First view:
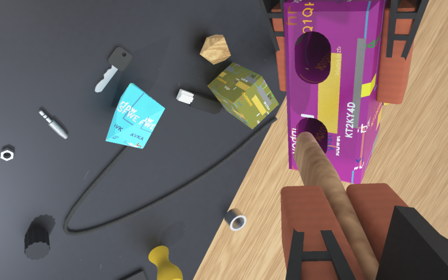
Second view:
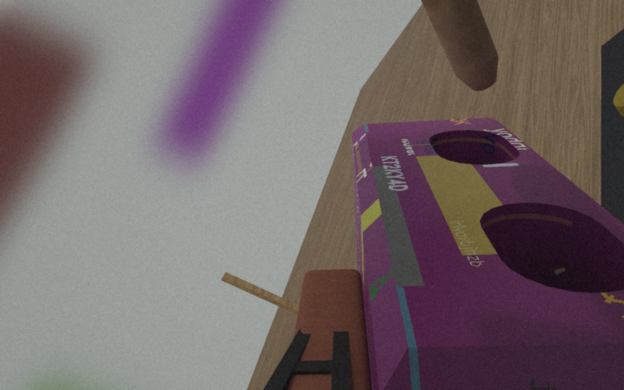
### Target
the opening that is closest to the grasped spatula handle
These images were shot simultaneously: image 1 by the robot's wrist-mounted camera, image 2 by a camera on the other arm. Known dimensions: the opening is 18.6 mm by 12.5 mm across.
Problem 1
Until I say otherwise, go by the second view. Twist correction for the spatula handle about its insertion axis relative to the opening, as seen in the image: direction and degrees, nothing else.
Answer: counterclockwise 8°

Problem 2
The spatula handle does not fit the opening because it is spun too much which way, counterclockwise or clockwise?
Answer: clockwise

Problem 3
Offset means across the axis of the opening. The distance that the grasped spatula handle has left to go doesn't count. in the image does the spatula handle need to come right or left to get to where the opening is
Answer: left

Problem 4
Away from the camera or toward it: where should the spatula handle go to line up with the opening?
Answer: Away from it

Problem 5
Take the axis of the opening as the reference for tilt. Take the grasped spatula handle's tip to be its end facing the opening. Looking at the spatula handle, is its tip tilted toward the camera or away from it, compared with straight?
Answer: away

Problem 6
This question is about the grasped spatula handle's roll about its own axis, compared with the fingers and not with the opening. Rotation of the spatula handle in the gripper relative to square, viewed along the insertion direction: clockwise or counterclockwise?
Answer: Clockwise

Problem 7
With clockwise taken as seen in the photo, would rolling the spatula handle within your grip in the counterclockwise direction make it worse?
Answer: No

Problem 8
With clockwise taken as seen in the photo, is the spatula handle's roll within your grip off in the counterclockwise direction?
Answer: No

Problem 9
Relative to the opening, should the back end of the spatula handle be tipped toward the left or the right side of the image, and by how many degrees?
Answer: Toward the right side, 21 degrees

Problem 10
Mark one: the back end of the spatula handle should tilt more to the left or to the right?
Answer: right

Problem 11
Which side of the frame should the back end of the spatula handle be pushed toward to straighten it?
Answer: Right
